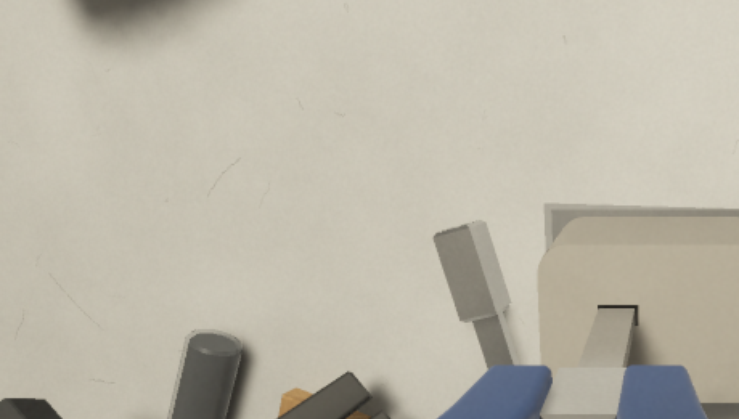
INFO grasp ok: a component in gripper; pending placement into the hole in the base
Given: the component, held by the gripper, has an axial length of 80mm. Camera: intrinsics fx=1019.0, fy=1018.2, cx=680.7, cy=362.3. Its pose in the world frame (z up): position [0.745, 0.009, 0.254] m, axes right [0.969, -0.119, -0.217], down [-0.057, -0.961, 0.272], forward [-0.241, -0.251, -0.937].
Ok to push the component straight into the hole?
Yes. It's lined up and straight, so slide it straight in.
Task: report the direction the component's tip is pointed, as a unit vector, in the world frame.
[-0.21, 0.03, -0.98]
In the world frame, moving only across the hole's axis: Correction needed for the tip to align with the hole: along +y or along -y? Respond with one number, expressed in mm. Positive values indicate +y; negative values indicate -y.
-0.1
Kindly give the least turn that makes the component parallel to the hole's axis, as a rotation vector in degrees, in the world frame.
[0, 0, 0]
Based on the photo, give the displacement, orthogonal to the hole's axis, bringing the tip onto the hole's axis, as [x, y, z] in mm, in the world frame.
[0.2, -0.1, -0.1]
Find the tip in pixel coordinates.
[616, 316]
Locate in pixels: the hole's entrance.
[618, 315]
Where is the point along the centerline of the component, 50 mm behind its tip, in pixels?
[597, 387]
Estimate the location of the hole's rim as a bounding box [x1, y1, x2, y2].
[597, 304, 638, 325]
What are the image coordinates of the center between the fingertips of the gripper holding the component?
[588, 407]
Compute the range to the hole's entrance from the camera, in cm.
22.0 cm
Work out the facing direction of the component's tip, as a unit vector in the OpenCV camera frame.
[0.01, -0.28, 0.96]
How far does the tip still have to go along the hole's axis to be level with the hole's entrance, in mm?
Hard to tell when looking along the axis: probably 0 to 17 mm. A side view would help.
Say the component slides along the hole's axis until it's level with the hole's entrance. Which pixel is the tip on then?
[617, 315]
